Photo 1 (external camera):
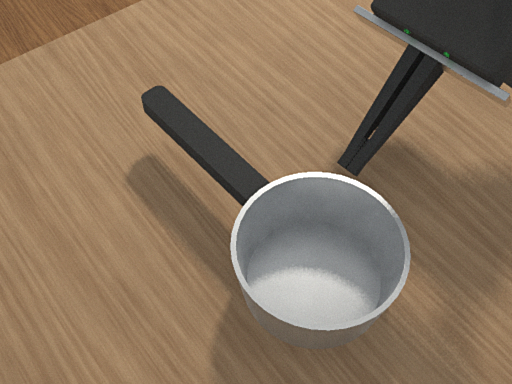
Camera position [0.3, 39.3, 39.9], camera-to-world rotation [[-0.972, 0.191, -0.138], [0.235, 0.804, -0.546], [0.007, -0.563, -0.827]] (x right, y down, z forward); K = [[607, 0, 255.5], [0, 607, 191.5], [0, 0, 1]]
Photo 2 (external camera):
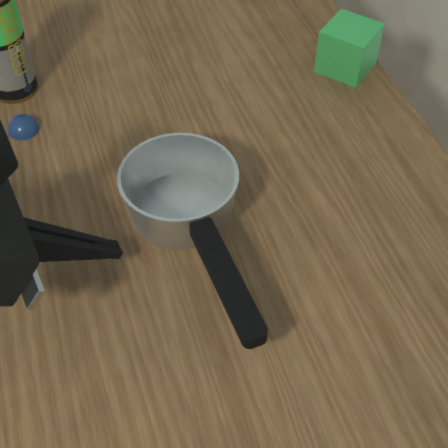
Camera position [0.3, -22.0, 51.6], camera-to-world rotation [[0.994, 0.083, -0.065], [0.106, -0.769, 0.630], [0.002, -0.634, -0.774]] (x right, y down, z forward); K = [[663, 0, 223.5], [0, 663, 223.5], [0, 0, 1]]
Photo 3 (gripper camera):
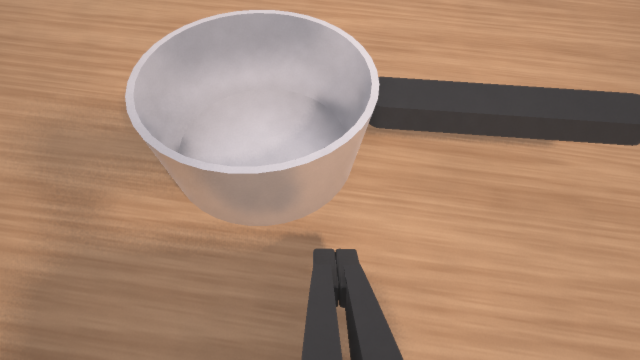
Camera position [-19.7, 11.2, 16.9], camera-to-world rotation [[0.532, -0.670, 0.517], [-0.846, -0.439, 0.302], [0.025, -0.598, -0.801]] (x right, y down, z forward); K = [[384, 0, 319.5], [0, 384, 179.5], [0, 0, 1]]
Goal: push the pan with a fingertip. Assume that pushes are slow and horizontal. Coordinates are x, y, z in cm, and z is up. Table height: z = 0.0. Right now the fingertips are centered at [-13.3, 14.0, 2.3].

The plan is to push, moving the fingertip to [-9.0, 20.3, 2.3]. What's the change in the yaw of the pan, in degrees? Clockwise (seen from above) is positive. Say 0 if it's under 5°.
16
